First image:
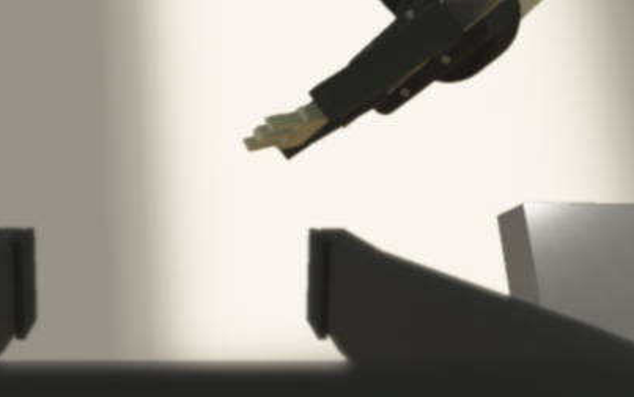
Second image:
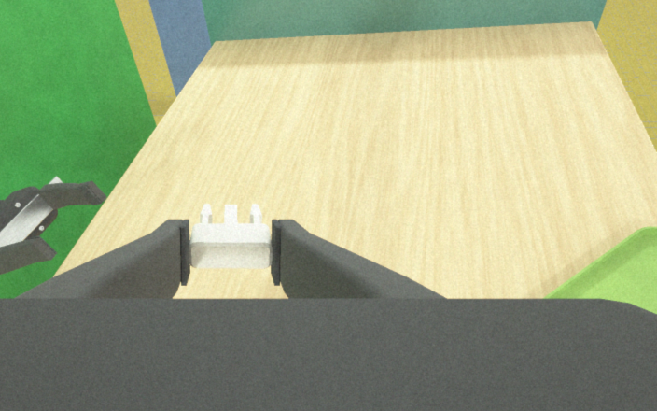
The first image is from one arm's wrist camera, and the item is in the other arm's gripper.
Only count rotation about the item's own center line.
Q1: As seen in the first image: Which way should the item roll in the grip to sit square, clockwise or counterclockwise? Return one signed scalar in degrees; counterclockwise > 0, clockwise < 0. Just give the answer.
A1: 0

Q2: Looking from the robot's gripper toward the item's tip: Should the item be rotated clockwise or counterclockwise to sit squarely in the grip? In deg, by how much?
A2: 0 degrees

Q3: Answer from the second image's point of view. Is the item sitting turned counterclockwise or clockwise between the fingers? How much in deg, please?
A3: 0 degrees
